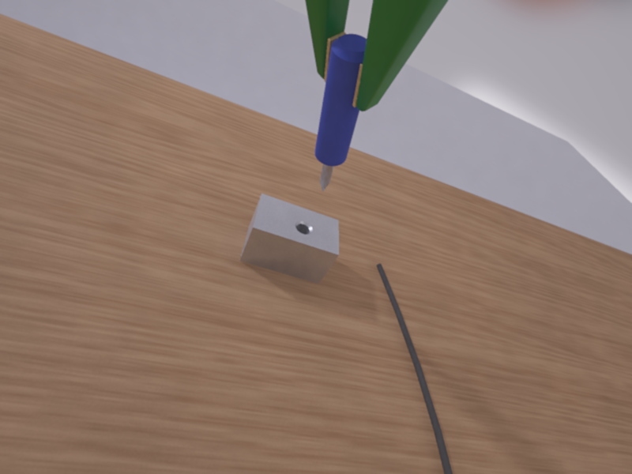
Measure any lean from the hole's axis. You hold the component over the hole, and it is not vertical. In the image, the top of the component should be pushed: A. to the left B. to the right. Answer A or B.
B
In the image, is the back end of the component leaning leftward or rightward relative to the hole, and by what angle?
Leftward, 10°
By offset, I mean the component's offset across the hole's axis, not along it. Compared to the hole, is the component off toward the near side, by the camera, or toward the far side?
Toward the near side, 2.8 mm.
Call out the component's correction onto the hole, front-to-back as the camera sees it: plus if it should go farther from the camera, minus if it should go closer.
+2.8 mm
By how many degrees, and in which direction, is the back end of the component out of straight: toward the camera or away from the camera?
19°, toward the camera
